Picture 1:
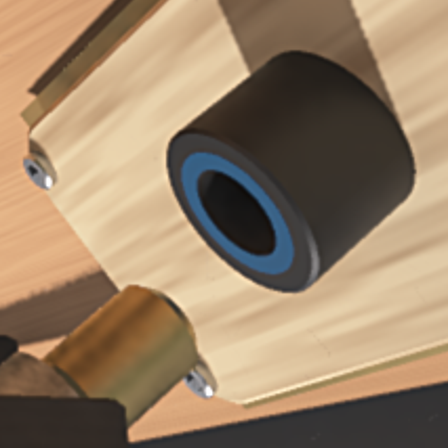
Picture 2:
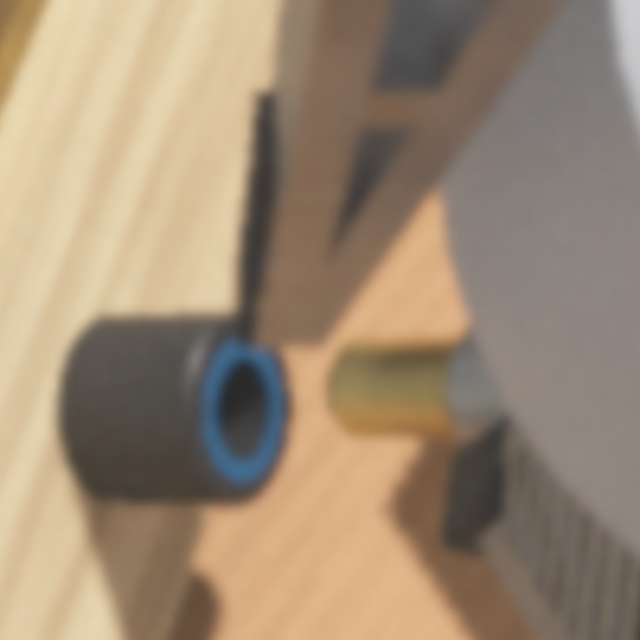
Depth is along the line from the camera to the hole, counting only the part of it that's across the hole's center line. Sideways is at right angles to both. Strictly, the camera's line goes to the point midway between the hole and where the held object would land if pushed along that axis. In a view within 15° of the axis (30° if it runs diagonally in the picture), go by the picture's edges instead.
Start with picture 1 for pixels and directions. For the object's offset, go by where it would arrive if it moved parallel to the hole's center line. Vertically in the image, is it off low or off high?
Low
